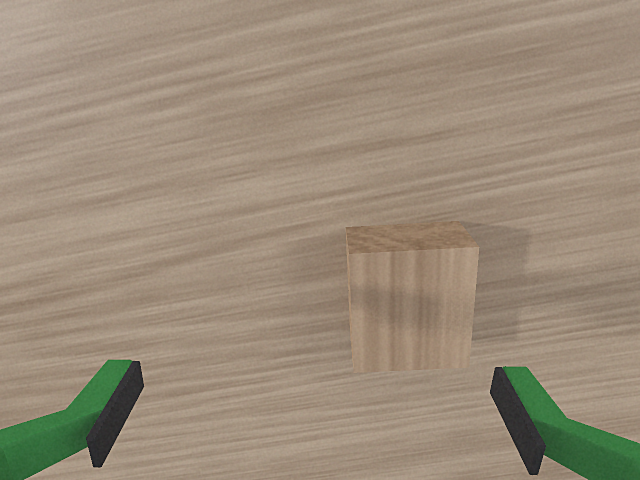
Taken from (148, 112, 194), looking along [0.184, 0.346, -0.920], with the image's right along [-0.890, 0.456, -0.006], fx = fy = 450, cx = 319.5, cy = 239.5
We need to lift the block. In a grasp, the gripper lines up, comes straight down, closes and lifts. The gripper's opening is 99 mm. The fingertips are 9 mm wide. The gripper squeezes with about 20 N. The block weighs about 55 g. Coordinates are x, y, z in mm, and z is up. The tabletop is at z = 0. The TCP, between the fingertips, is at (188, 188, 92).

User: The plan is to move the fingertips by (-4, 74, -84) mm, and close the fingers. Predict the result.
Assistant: The fingers miss it, and close on air.

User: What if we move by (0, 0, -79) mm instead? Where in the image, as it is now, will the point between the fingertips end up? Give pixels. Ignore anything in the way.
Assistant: (319, 256)

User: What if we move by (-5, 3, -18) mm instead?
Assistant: (335, 339)
